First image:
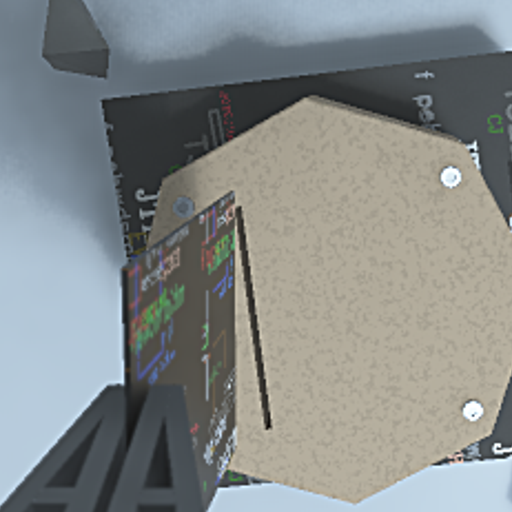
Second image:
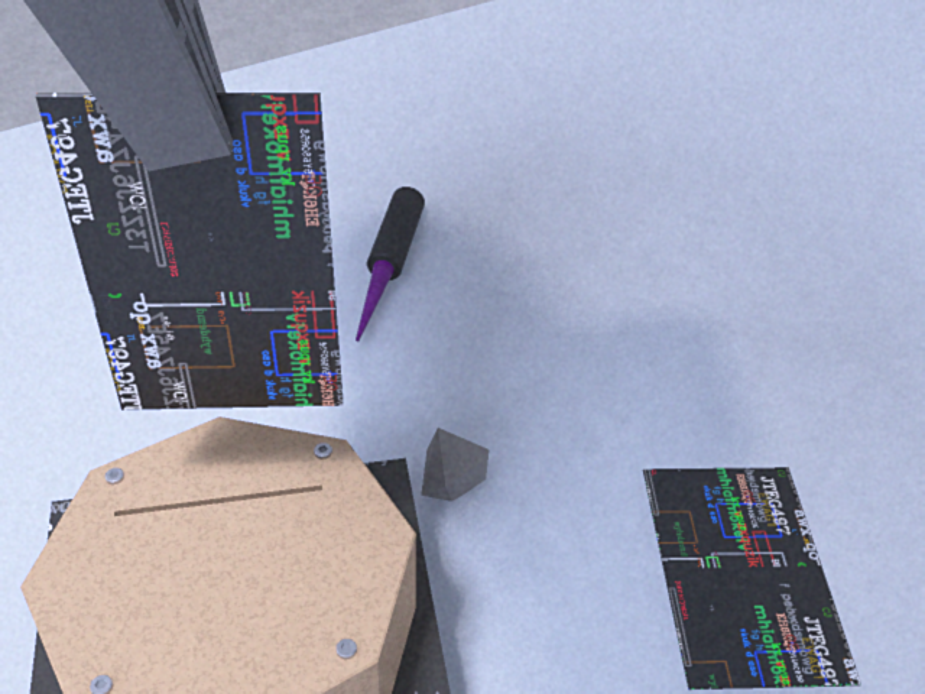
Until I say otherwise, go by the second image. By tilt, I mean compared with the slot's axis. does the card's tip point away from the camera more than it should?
no
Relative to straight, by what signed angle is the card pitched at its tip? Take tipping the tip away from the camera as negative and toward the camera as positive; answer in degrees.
+2°
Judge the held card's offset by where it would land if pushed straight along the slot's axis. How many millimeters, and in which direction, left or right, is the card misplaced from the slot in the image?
8 mm, right
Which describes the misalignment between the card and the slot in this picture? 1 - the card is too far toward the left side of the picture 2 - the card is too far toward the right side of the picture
2
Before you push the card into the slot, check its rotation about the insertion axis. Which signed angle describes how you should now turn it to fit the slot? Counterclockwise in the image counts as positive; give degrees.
+8°
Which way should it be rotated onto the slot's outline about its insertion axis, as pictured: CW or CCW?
CCW
